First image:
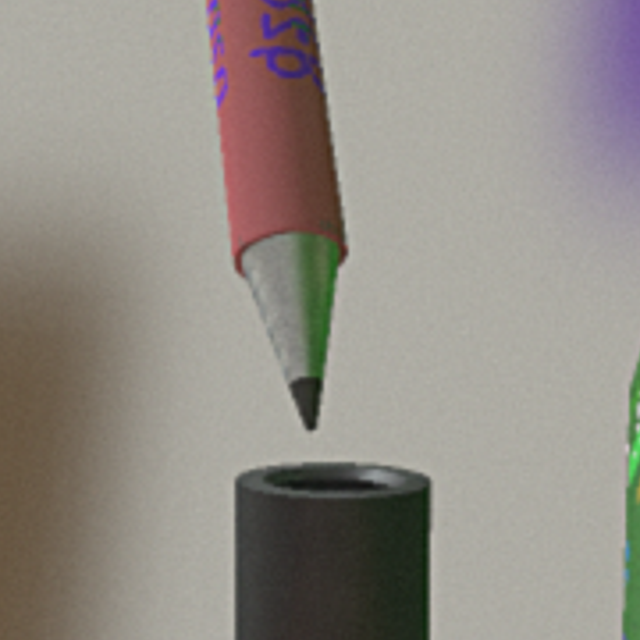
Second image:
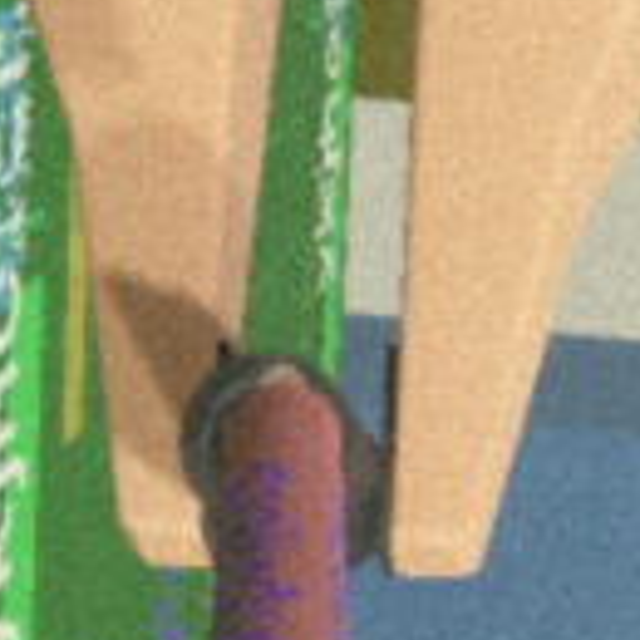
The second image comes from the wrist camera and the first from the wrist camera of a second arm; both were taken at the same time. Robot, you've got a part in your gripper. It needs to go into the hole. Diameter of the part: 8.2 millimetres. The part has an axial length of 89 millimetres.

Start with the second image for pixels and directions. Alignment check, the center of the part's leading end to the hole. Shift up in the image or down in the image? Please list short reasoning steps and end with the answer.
Leading end at x=282, y=361, hole at x=266, y=439
Gap along the axis ≈ 4.3 mm
Pushed straight in, it lands at x=289, y=370
Its miss has a component of 69.2 px up in the image
Scale that way ≈ 13.23 px/mm
Offset = 69.2 / 13.23 = 5.2 mm
So: down

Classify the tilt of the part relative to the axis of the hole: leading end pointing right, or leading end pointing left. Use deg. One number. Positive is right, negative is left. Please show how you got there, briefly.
Leading end at x=282, y=361
30 mm back along its center line: x=279, y=550
If it were straight, that would be at x=224, y=287
The difference has a component of 46.1 px right
At about 15.49 px/mm, that's 46.1 / 15.49 = 3.0 mm
Its tail end leans asin(3.0 / 30) = 6° that way, so its leading end points left
So: -6

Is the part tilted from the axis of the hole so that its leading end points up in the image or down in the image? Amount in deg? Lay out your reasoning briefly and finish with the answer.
Leading end at x=282, y=361
30 mm back along its center line: x=279, y=550
If it were straight, that would be at x=224, y=287
The difference has a component of 253.6 px down in the image
At about 15.78 px/mm, that's 253.6 / 15.78 = 16.1 mm
Its tail end leans asin(16.1 / 30) = 32° that way, so its leading end points up in the image
So: up, 32°
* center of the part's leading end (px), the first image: x=311, y=428
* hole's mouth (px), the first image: x=333, y=479
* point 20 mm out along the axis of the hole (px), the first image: x=335, y=189
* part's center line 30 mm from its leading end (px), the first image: x=266, y=60
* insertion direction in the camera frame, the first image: [-0.01, 1.00, -0.02]
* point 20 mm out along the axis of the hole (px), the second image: x=228, y=401
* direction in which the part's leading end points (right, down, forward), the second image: [0.00, -0.23, 0.97]
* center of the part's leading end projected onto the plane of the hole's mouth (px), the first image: x=310, y=493

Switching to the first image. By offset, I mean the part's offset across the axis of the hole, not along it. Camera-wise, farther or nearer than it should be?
Nearer

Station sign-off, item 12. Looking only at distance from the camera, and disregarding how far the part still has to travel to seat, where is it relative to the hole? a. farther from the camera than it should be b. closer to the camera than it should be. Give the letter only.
b

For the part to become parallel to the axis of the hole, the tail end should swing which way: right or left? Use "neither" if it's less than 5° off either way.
right
